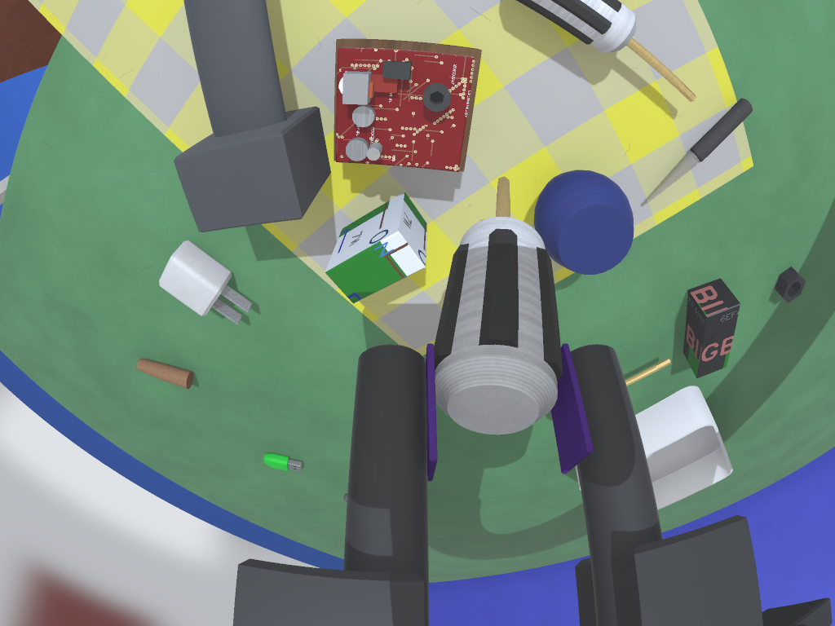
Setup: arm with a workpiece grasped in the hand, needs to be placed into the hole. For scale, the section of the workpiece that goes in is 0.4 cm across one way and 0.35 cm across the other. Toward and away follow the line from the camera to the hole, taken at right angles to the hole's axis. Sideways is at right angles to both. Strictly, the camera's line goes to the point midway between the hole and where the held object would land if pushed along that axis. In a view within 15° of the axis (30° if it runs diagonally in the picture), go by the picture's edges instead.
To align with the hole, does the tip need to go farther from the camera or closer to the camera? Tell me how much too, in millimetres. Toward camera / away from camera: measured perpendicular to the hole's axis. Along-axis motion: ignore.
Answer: 31.3 mm closer
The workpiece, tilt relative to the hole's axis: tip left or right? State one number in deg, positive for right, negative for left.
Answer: 9
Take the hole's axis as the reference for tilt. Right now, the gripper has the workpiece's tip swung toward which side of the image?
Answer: Right
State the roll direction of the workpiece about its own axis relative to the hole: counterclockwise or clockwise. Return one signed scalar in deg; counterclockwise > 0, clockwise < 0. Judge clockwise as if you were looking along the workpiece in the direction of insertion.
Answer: 3
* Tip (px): [503, 181]
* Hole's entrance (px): [436, 98]
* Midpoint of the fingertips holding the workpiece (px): [494, 361]
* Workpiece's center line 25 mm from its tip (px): [503, 219]
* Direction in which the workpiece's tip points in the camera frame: [0.19, -0.68, 0.71]
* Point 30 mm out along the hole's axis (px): [438, 118]
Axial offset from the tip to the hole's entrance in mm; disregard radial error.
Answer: Hard to tell from nearly end-on: roughly 1 to 14 mm. A look from the side would help.
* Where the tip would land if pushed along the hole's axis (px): [501, 176]
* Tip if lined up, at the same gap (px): [437, 101]
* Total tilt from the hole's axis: 9 degrees
